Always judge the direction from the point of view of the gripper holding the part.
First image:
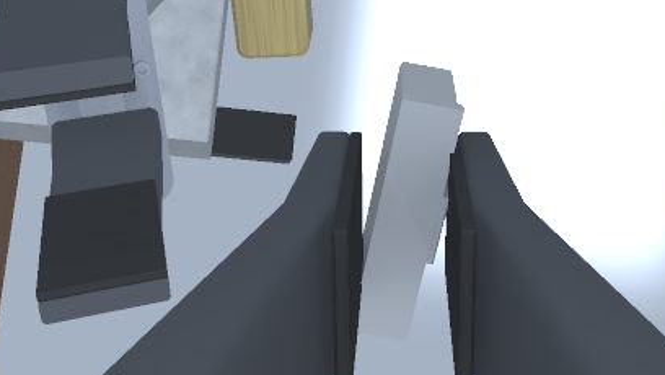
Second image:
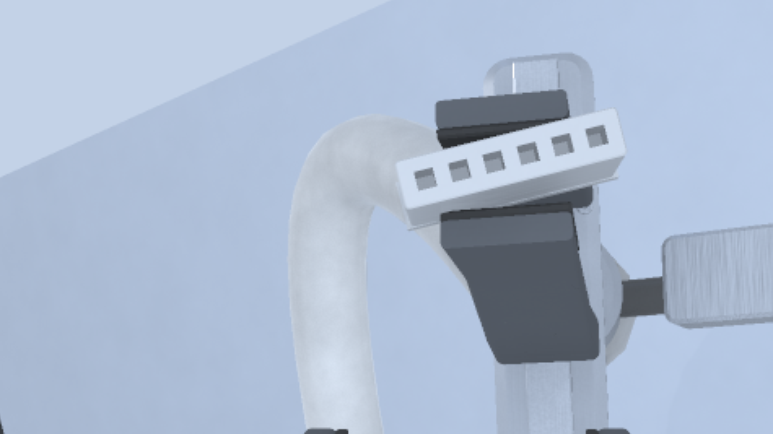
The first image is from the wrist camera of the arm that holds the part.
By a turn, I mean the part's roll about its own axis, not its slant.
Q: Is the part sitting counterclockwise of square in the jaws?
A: no

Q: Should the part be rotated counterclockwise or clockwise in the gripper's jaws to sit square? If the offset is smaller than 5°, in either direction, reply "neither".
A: counterclockwise
